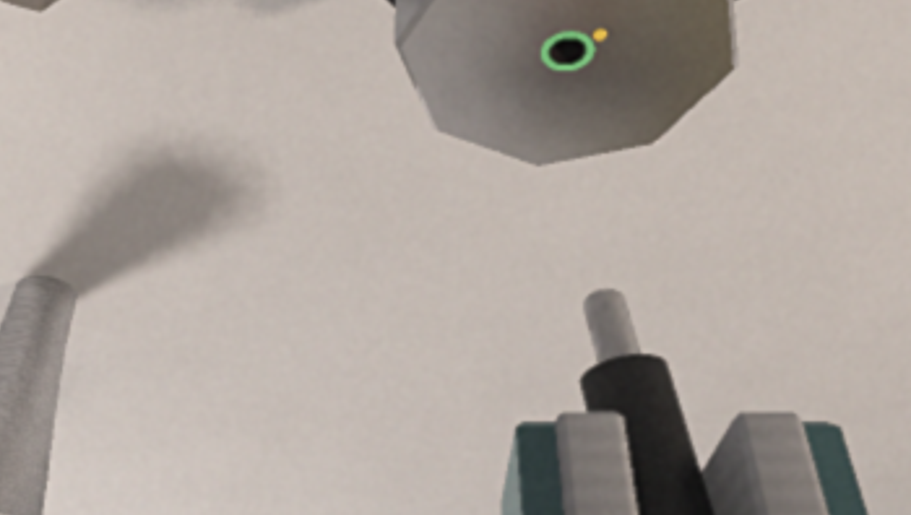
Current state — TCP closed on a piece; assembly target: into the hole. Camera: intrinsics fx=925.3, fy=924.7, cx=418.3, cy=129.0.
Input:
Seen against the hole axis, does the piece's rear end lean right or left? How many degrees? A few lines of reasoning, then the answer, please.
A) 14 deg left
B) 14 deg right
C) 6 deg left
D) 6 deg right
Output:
Tip at (602, 295)
20 mm back along its center line: (643, 447)
If it were straight, that would be at (625, 447)
The difference has a component of 18.2 px right
At about 8.91 px/mm, that's 18.2 / 8.91 = 2.0 mm
Its rear end leans asin(2.0 / 20) = 6° that way, so its tip points left
Answer: D

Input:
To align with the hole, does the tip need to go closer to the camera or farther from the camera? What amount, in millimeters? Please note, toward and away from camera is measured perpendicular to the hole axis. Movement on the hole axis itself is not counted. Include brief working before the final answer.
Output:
Tip at (602, 295), hole at (567, 51)
Gap along the axis ≈ 42.9 mm
Pushed straight in, it lands at (566, 63)
Its miss has a component of 11.8 px farther from the camera
Scale that way ≈ 4.52 px/mm
Offset = 11.8 / 4.52 = 2.6 mm
Answer: closer, 2.6 mm

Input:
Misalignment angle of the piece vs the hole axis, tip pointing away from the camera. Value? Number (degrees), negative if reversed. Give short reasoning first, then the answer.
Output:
If it were straight, the piece would be seen about 59° from end-on
It's seen about 61° from end-on
Its rear end leans 61 - 59 = 2° farther from the camera, so its tip points closer to the camera
Answer: -2
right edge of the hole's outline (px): (587, 48)
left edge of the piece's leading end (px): (587, 299)
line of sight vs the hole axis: 44 deg
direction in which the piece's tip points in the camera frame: [-0.11, -0.75, 0.65]
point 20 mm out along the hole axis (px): (582, 147)
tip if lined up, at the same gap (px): (604, 284)
